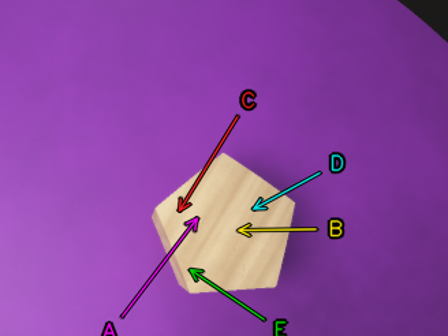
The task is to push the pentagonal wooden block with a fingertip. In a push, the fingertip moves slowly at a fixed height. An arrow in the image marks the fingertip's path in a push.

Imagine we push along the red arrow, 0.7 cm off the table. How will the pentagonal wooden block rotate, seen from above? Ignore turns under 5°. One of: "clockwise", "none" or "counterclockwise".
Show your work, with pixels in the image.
The push goes from (237, 116) to (179, 210).
In the image, it goes mostly down.
The center of mass is at (219, 230). Projected to the push's height, it's at (213, 231).
The push's line passes left of the center of mass.
Pushing down, left of the center of mass, turns it counterclockwise.
Answer: counterclockwise
